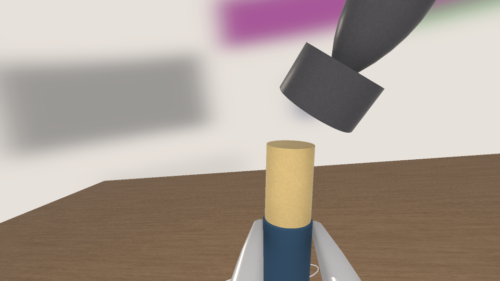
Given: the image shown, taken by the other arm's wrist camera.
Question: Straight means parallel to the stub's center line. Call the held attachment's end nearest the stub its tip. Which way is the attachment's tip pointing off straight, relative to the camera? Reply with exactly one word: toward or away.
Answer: away
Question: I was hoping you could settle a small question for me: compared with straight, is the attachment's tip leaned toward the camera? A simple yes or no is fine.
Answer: No
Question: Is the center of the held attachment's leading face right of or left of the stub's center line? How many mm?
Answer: right, 7.7 mm
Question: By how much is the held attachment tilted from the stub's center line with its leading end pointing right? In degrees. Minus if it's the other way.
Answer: -30
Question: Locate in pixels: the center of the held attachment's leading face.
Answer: (315, 108)
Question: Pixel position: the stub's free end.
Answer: (290, 144)
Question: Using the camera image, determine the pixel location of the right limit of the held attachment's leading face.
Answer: (351, 129)
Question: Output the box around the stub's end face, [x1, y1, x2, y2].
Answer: [266, 140, 315, 149]
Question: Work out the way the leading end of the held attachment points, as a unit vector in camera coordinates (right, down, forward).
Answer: [-0.47, 0.79, 0.38]
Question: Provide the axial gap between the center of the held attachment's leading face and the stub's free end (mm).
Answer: 13.1 mm
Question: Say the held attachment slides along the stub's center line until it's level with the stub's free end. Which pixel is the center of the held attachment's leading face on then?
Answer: (313, 148)
